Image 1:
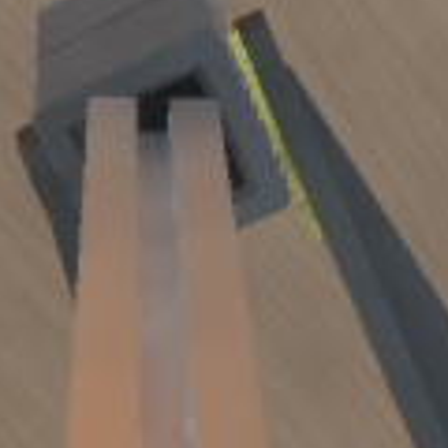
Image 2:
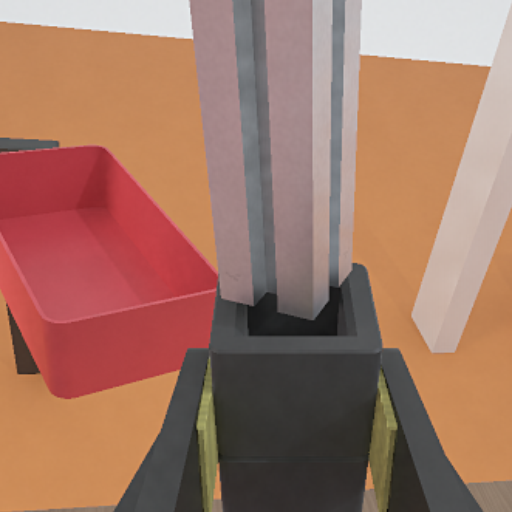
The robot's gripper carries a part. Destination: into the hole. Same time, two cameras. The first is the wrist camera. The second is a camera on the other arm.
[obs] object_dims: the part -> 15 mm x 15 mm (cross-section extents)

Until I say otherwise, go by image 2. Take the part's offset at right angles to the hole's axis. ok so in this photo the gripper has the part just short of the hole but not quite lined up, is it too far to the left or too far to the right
too far to the left
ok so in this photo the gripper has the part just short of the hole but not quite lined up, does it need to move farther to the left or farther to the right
farther to the right
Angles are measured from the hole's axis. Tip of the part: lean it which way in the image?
Left
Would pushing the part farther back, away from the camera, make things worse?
Yes
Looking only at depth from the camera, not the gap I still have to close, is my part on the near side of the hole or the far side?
It's on the far side.
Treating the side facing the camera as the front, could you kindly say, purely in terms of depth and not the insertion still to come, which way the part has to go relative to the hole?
Toward the front
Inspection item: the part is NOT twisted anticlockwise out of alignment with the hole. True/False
True
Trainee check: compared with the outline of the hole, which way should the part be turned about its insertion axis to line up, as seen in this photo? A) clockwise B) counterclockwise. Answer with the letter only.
B
